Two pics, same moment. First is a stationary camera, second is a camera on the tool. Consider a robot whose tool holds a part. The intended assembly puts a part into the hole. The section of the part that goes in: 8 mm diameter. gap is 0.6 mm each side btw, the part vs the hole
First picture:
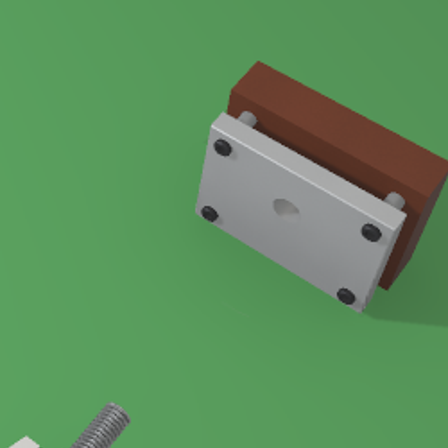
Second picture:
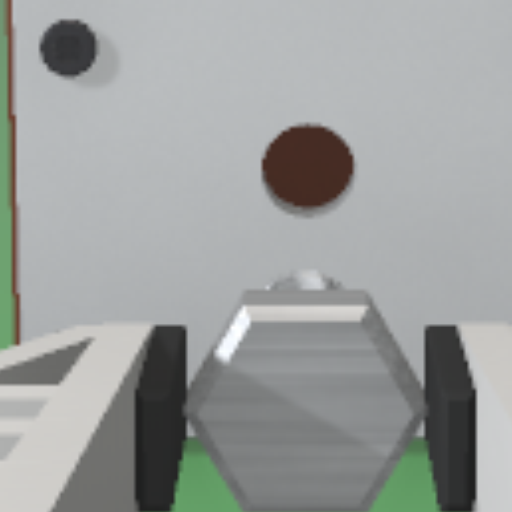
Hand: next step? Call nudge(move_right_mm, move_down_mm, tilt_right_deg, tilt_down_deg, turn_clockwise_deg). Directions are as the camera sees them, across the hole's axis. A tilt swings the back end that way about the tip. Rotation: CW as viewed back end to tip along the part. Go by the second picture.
nudge(0.4, 0.3, 0, 0, 0)
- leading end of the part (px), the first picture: (119, 412)
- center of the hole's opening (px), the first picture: (286, 210)
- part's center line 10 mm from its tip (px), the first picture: (96, 440)
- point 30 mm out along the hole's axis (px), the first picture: (230, 278)
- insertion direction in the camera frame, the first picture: [0.65, -0.61, 0.46]
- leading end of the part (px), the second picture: (305, 327)
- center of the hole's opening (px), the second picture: (308, 170)
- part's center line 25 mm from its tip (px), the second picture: (305, 411)
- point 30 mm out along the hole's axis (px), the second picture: (309, 216)
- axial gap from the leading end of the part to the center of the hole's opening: 83 mm
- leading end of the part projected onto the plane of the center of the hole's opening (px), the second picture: (304, 168)
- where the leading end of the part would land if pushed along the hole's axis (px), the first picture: (285, 209)
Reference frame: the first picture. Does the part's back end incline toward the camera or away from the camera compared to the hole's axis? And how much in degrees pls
0 deg
